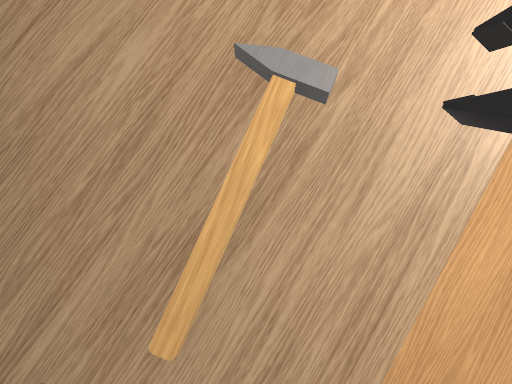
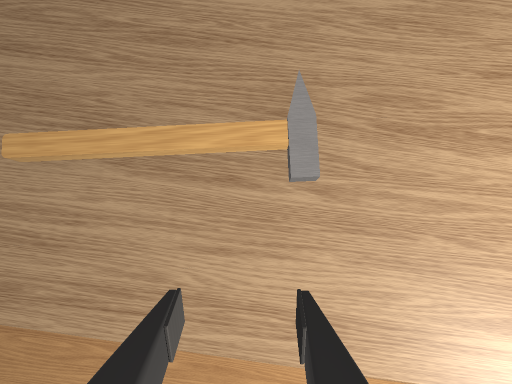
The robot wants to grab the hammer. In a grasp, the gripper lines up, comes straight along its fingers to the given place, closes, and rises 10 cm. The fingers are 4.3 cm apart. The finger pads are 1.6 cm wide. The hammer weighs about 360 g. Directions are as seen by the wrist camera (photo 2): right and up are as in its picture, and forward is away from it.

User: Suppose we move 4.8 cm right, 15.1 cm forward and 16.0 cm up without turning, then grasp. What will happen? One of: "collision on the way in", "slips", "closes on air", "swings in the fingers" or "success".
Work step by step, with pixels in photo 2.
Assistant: Open fingertips: (280, 51) and (332, 50)
Their height above the table: 2.9 cm
Way in: clear.
Between the pads: nothing. They close 0.7 cm to the side of it.
Answer: closes on air

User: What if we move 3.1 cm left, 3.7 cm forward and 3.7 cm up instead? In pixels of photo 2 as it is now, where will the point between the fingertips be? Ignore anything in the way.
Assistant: (179, 204)

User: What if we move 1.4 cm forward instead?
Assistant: (241, 294)
